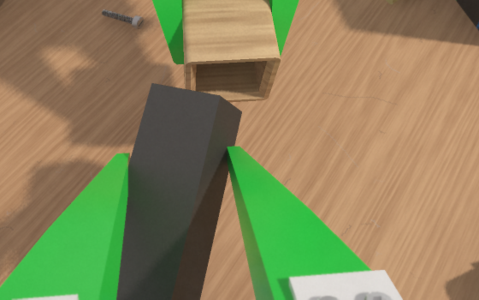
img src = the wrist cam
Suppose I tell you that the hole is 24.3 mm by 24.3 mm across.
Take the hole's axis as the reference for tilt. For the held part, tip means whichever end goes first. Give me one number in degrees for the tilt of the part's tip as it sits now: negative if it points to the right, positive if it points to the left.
-19.3°

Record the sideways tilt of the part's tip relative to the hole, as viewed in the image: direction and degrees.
Right, 19.3°

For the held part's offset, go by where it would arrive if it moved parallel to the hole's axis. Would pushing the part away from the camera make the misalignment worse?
No

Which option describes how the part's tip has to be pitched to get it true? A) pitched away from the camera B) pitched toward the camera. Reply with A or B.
A

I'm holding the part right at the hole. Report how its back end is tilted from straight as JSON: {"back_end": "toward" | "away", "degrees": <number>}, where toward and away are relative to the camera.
{"back_end": "away", "degrees": 16.7}

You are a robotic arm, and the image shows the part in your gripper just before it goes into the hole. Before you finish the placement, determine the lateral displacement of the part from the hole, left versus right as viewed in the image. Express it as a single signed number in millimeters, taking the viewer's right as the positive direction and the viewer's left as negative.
-11.0 mm

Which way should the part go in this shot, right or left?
It should go right.
